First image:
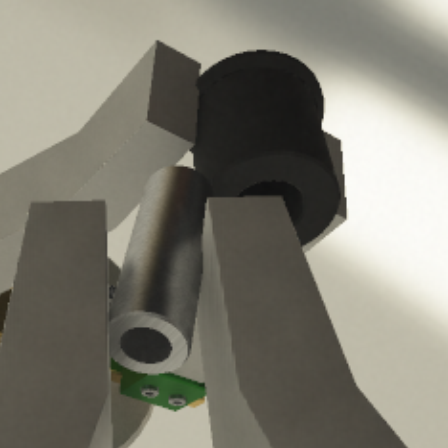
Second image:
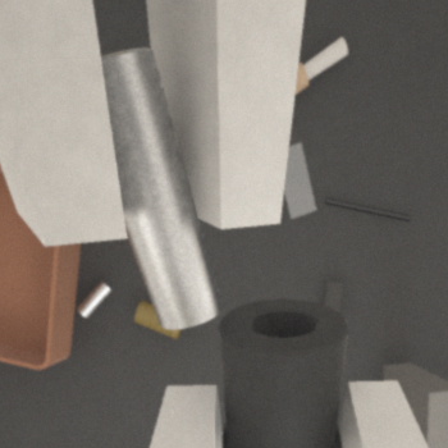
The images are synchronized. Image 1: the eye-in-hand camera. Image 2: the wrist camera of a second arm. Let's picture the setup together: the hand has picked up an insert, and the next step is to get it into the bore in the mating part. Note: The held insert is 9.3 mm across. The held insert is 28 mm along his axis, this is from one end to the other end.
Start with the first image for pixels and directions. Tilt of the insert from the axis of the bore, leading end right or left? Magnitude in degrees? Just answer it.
Right, 8°
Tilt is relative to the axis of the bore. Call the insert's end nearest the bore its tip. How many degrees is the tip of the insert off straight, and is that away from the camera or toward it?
8°, away from the camera
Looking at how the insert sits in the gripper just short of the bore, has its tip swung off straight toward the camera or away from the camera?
Its tip has swung 8° away from the camera.
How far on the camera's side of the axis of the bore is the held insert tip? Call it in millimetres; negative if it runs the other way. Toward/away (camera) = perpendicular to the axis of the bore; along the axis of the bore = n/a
7
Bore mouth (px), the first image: x=268, y=209
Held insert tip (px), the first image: x=178, y=195
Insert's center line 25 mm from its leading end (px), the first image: x=149, y=327
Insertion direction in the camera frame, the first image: [0.03, -0.76, 0.64]
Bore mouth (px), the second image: x=283, y=322
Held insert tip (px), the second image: x=191, y=314
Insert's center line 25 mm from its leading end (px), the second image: x=120, y=92
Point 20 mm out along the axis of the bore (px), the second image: x=287, y=164
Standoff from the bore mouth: 2 mm
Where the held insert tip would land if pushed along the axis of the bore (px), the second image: x=192, y=330
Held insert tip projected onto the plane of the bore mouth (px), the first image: x=178, y=183
